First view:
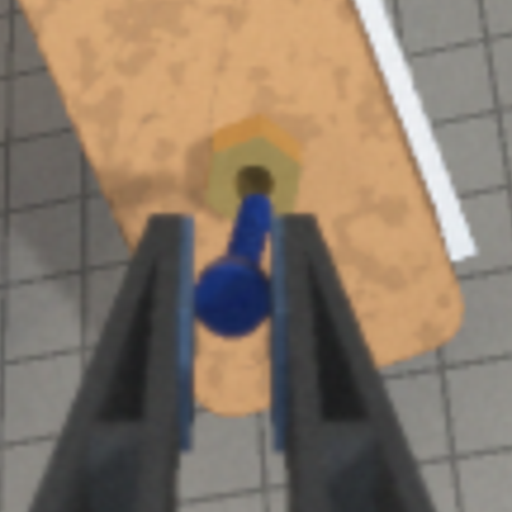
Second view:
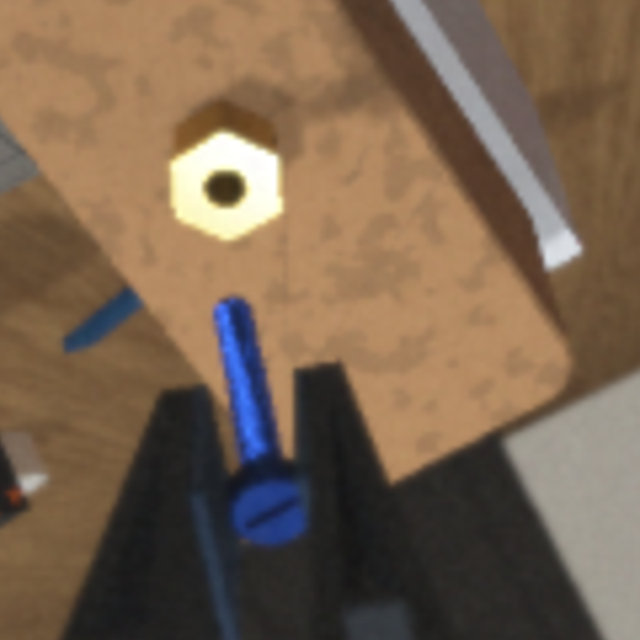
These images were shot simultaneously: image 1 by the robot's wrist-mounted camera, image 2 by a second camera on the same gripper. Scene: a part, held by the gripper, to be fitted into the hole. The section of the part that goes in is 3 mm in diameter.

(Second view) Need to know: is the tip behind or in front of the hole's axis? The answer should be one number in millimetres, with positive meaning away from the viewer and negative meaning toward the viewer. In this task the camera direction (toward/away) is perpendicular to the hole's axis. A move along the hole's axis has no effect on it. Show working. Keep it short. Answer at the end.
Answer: The second view: tip at (232, 311), hole at (225, 188)
The first view: tip at (256, 209), hole at (253, 184)
Let g be the gap along the axis, d the offset away from the second view's camera, and s the offset to the right in the second view
s ≈ 0.4 mm
In the second view it looks 9.2 mm out along the axis: 0.46 g + 0.89 d = 9.2
In the first view it looks 2.2 mm out along the axis: 0.34 g - 0.92 d - 0.19 s = 2.2
Solving: g = 14.5 mm, d = 2.9 mm
Final answer: 2.9

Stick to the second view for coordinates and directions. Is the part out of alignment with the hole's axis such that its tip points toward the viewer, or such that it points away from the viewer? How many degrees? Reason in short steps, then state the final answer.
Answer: If it were straight, the part would be seen about 31° from end-on
It's seen about 35° from end-on
Its back end leans 35 - 31 = 4° away from the viewer, so its tip points toward the viewer
Final answer: 4° toward

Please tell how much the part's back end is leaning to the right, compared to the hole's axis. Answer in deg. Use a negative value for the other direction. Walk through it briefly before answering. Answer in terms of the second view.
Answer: Tip at (232, 311)
20 mm back along its center line: (266, 480)
If it were straight, that would be at (235, 467)
The difference has a component of 30.6 px to the right
At about 15.2 px/mm, that's 30.6 / 15.2 = 2.0 mm
Its back end leans asin(2.0 / 20) = 6° that way, so its tip points to the left
Final answer: 6
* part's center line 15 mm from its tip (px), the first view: (241, 266)
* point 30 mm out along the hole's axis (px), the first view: (256, 318)
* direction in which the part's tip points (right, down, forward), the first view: [0.09, -0.21, 0.97]
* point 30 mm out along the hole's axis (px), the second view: (228, 394)
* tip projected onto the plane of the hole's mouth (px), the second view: (231, 219)
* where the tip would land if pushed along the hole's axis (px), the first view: (255, 154)

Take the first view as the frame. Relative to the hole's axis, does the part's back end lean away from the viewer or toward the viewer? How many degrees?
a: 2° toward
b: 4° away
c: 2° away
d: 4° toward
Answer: d
